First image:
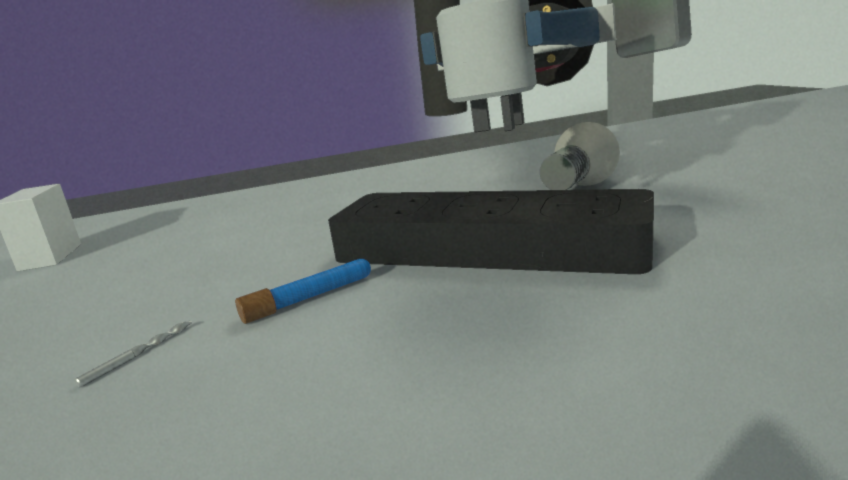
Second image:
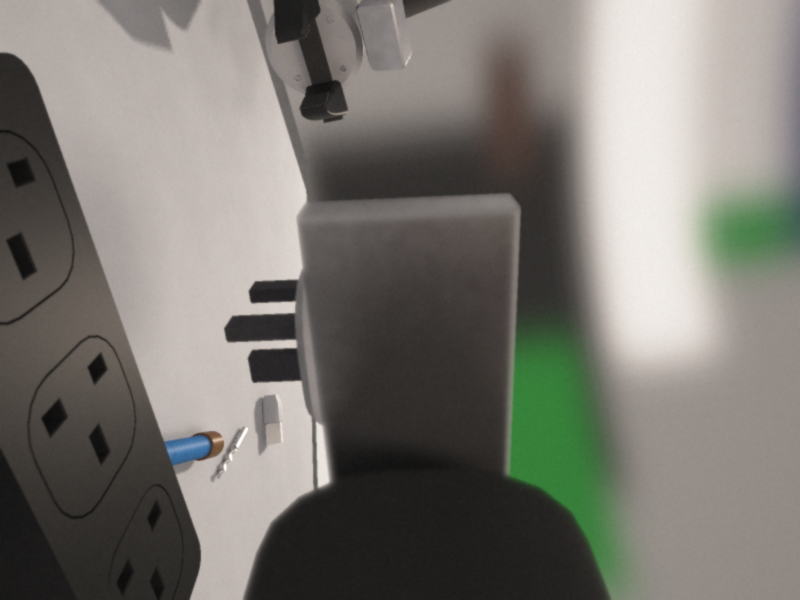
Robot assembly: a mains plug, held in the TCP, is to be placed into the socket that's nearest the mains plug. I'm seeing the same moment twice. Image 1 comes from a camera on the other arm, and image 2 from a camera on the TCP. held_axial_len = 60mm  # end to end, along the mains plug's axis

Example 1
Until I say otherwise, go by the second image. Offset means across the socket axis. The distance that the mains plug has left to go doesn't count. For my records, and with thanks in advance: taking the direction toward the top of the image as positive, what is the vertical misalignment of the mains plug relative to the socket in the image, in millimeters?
+16 mm

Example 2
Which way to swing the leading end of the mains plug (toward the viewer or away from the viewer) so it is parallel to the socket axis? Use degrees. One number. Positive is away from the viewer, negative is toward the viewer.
-1
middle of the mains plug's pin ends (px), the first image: [496, 129]
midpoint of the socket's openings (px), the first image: [480, 205]
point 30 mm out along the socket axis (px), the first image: [476, 152]
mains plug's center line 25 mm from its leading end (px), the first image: [490, 79]
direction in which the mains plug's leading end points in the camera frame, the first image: [0.16, 0.95, 0.27]
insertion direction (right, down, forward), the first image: [0.12, 0.93, 0.35]
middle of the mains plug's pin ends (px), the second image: [246, 341]
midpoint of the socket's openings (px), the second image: [90, 421]
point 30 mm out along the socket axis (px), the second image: [204, 407]
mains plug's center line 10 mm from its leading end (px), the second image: [284, 340]
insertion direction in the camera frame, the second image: [-0.99, 0.12, -0.01]
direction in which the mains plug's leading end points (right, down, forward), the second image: [-1.00, 0.04, 0.01]
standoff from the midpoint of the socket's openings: 43 mm
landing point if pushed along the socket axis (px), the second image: [84, 361]
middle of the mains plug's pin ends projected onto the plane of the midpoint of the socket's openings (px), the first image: [502, 209]

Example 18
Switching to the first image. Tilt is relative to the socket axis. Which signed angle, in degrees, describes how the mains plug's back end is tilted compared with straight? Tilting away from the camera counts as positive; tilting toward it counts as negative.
+4°

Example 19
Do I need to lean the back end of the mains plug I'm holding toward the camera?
Yes.
